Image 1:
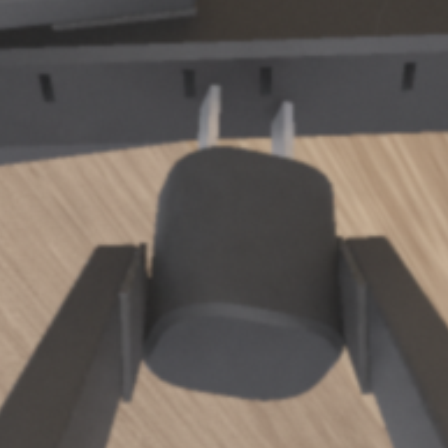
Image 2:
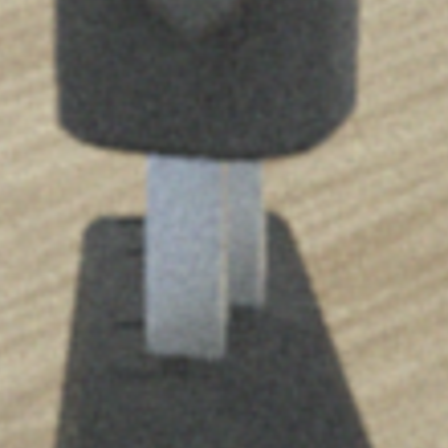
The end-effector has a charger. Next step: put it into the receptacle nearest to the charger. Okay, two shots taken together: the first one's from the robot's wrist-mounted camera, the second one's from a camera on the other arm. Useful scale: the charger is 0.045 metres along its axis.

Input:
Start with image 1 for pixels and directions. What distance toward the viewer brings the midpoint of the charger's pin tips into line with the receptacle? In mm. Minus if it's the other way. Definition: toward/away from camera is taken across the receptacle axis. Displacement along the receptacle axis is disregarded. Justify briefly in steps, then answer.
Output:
Image 1: tip at [246, 104], receptacle at [227, 82]
Image 2: tip at [207, 328], receptacle at [150, 347]
Let g be the gap along the axis, d the offset away from image 1's camera, and s the offset to the right in image 1
s ≈ 3.0 mm
In image 1 it looks 3.8 mm out along the axis: 0.71 g + 0.7 d - 0.01 s = 3.8
In image 2 it looks 4.9 mm across the axis (right is positive): 1.0 d = 4.9
Solving: g = 0.6 mm, d = 4.9 mm
=> 4.9

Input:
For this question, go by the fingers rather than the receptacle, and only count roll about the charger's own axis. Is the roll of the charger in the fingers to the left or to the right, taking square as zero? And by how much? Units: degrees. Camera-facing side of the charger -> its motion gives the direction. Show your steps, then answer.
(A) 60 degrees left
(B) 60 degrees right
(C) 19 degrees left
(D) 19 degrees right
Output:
Across its tip, its midline runs from [206, 95] to [286, 113]
Square in the fingers, that would run from [204, 104] to [288, 104]
So it's rolled about 19° to the right
=> D

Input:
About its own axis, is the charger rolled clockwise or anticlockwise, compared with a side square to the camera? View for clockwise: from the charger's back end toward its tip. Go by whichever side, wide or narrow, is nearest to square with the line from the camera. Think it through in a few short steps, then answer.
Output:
Across its tip, its midline runs from [206, 95] to [286, 113]
Square to the camera, that would run from [204, 103] to [288, 105]
So it's rolled about 17° clockwise
=> Clockwise

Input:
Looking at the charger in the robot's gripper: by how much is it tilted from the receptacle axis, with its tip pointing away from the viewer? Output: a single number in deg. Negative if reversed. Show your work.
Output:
Tip at [246, 104]
30 mm back along its center line: [243, 260]
If it were straight, that would be at [253, 257]
The difference has a component of 3.1 px away from the viewer
At about 3.98 px/mm, that's 3.1 / 3.98 = 0.8 mm
Its back end leans asin(0.8 / 30) = 2° that way, so its tip points toward the viewer
=> -2

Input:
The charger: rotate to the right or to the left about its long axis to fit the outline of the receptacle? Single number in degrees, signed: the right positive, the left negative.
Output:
-19

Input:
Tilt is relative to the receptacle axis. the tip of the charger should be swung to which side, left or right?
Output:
left

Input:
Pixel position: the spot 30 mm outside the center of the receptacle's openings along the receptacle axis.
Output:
[231, 235]

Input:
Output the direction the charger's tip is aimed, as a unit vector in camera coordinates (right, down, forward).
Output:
[0.03, -0.67, 0.74]

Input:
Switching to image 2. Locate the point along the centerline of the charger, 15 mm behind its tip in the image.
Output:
[209, 161]

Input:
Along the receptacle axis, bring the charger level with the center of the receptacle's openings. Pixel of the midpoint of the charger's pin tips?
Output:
[207, 334]

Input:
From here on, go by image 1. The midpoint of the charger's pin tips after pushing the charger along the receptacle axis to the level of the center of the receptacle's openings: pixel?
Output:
[246, 102]
